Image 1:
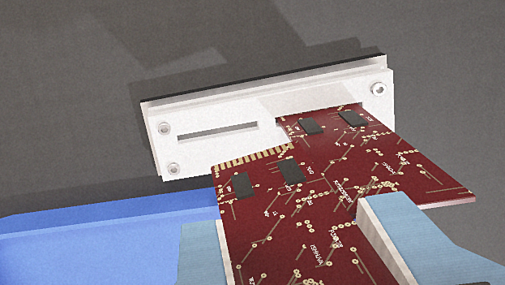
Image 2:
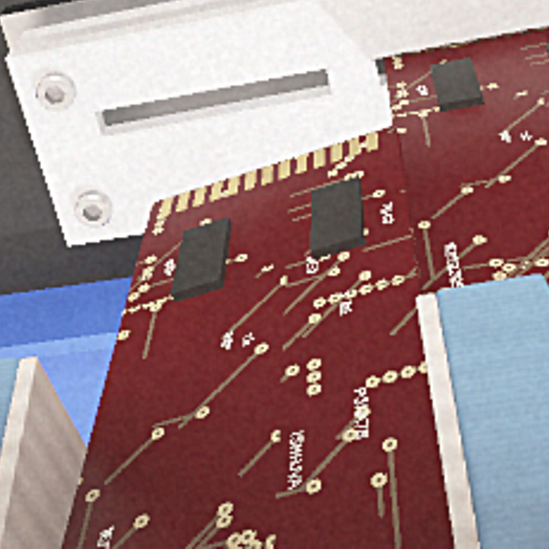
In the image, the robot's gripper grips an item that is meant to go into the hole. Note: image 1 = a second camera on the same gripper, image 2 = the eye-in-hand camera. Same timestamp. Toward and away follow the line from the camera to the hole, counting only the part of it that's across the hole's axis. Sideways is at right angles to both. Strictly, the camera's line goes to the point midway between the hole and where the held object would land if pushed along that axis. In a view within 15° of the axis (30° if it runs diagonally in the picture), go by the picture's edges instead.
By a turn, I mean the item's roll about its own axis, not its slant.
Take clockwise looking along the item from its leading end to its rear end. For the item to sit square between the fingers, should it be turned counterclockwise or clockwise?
counterclockwise
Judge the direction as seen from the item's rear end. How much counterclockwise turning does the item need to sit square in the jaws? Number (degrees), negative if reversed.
-8.6
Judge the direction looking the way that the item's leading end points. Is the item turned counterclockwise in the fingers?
yes
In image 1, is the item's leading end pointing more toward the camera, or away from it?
away
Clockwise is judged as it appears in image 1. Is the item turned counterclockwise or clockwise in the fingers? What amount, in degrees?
8.6° counterclockwise
